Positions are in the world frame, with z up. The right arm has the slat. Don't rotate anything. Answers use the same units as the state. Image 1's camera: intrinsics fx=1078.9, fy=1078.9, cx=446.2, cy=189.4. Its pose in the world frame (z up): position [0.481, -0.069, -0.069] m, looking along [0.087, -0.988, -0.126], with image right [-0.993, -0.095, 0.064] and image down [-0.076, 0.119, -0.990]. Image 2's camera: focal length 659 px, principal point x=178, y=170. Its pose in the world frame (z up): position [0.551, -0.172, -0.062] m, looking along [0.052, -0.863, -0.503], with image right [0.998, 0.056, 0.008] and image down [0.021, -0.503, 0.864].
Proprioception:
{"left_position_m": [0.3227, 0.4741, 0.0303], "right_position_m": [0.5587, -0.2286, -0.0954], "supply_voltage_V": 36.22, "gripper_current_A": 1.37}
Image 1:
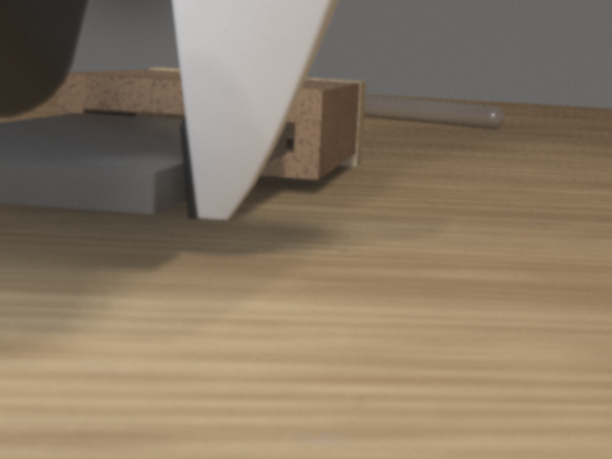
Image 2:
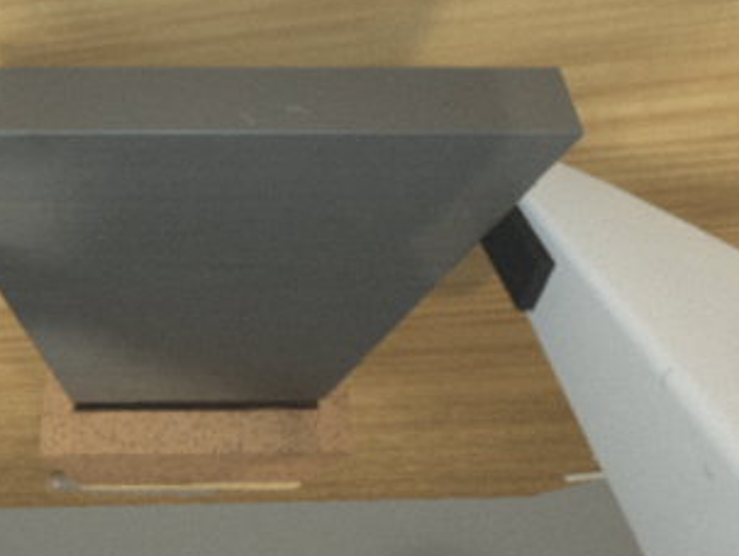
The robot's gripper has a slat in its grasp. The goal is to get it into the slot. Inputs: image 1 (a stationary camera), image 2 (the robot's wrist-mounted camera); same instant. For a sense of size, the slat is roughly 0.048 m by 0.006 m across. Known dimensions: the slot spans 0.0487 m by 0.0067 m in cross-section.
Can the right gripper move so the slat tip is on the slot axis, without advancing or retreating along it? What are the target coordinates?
[0.5587, -0.2286, -0.0954]
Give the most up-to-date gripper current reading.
1.37 A
